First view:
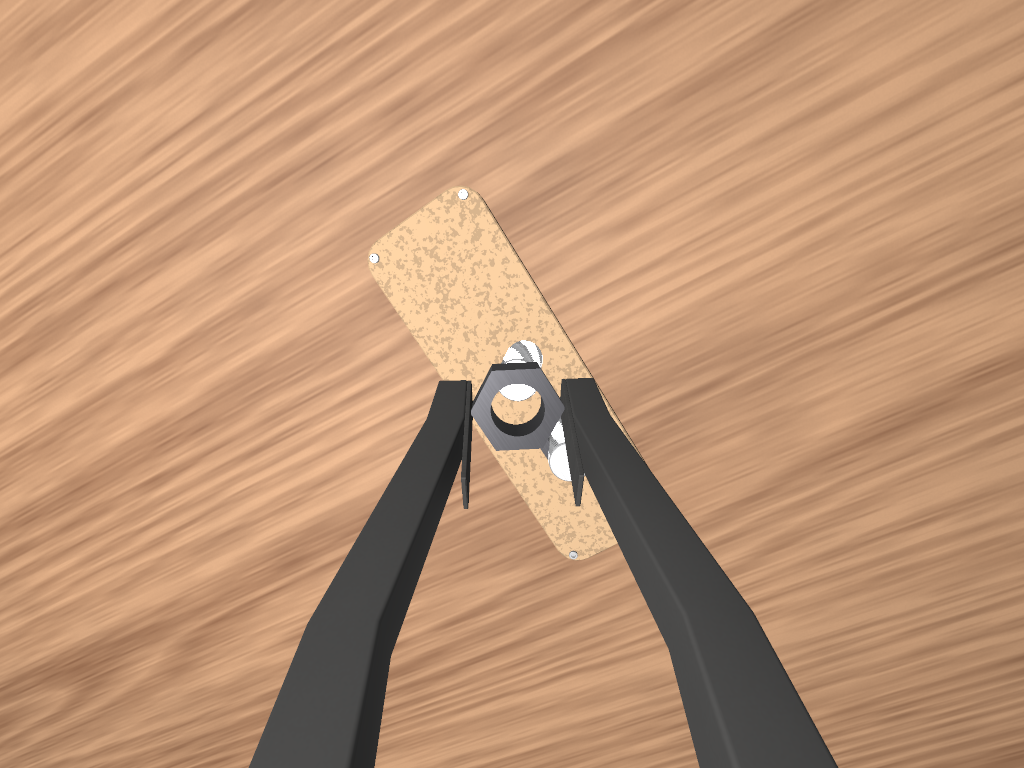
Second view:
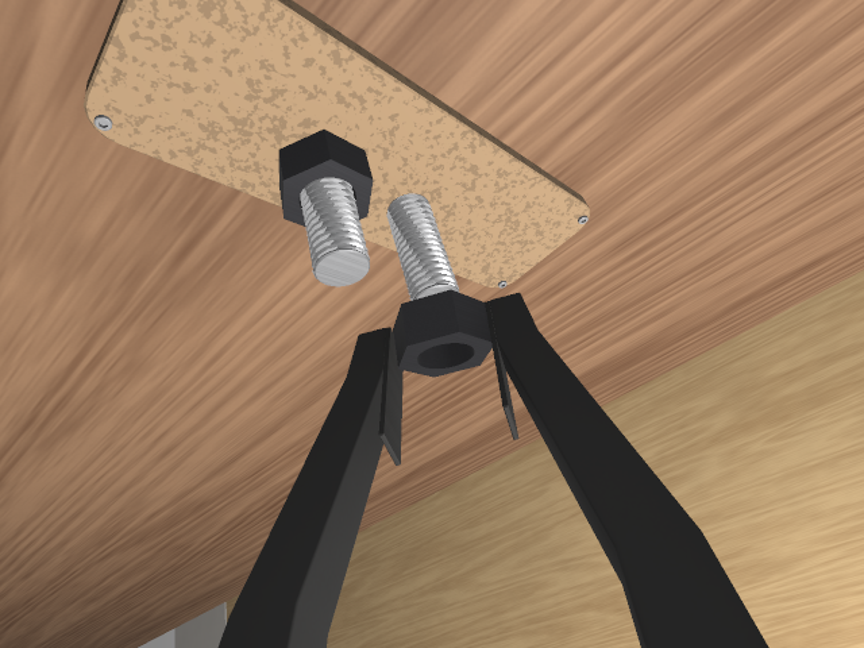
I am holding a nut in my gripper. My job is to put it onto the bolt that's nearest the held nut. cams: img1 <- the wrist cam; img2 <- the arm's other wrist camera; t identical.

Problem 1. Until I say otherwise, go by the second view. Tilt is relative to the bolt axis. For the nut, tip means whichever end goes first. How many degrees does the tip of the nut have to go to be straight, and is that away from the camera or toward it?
3°, away from the camera
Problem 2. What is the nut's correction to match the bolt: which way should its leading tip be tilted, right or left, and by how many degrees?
Left, 6 degrees
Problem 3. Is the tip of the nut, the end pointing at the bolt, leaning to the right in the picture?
Yes
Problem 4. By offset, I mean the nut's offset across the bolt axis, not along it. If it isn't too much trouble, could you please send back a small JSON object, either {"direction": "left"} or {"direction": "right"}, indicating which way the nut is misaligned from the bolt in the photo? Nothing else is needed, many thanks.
{"direction": "left"}
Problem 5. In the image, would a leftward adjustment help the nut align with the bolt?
No
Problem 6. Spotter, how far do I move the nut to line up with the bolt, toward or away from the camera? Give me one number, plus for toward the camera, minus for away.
-4.7 mm
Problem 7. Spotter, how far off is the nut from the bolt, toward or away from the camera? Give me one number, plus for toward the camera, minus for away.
+4.7 mm
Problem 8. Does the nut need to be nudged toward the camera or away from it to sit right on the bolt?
Away from it
